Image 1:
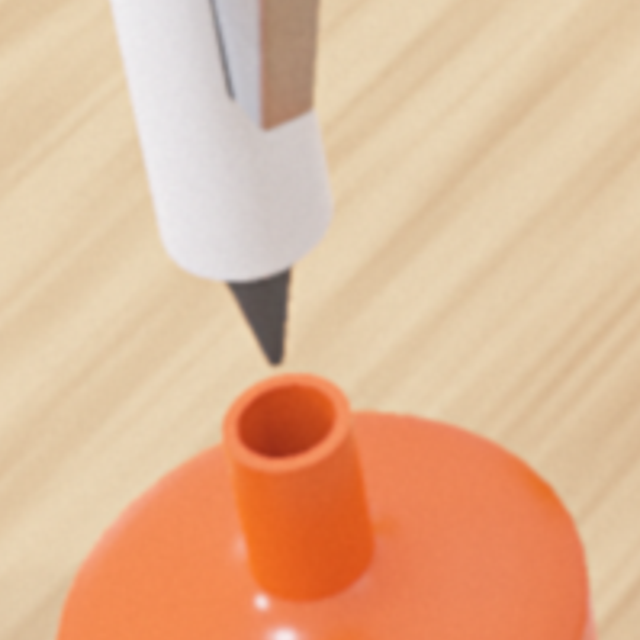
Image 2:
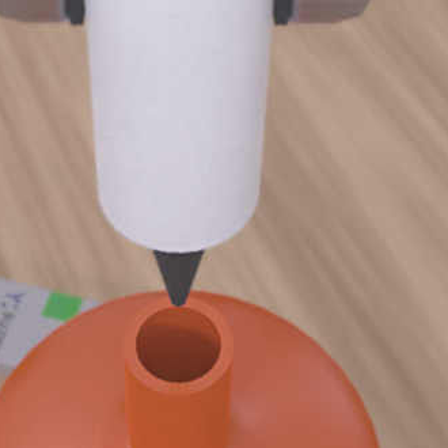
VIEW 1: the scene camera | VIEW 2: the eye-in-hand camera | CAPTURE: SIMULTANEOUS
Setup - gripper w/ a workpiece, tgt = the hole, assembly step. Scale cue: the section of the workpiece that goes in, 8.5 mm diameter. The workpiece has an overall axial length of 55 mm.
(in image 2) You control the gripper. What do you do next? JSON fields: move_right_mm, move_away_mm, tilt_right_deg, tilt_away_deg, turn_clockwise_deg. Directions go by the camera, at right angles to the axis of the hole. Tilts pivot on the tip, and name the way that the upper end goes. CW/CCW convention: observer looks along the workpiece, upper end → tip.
{"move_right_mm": 0.0, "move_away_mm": -0.1, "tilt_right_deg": 0, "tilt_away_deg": 0, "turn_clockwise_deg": 0}
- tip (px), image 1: (275, 360)
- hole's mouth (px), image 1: (286, 421)
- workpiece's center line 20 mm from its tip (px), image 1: (244, 203)
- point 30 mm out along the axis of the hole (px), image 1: (240, 187)
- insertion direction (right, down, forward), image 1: [0.04, 0.82, 0.58]
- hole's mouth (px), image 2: (178, 343)
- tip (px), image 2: (178, 299)
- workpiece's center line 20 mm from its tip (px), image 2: (178, 172)
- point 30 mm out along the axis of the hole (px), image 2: (178, 158)
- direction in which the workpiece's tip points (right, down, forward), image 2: [0.00, 0.77, 0.63]
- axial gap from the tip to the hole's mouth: 7.9 mm
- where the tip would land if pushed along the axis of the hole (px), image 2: (178, 342)
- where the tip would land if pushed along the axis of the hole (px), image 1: (287, 420)
